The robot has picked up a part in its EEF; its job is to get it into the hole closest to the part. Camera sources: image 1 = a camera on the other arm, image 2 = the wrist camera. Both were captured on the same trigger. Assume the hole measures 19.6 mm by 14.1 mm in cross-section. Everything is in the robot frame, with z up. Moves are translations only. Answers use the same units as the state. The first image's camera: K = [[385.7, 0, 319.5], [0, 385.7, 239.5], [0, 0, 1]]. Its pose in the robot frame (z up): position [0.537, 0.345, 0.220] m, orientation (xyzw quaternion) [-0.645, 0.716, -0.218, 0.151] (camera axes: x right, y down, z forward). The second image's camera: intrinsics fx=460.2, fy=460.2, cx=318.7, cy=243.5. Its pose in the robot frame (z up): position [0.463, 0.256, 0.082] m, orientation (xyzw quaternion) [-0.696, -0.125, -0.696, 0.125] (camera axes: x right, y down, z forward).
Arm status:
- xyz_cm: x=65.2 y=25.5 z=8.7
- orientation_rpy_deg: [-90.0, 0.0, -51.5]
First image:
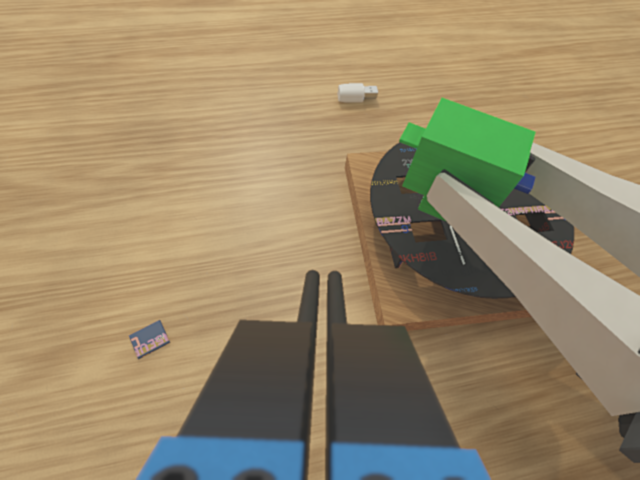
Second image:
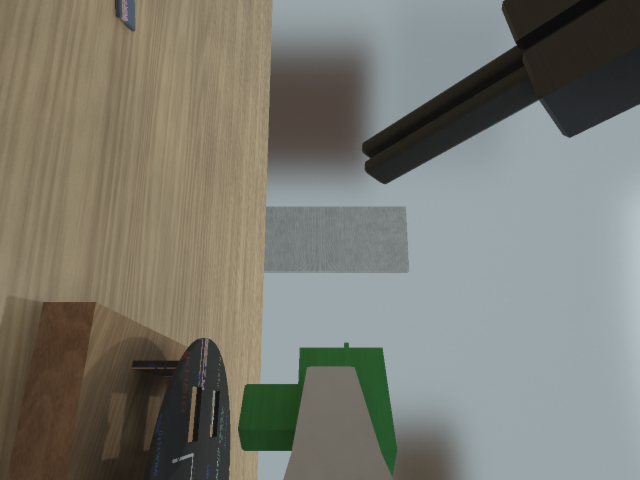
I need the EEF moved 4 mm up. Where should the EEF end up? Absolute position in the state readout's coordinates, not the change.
x=65.2 y=25.5 z=9.1
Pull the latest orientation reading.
[-90.0, 0.0, -51.5]
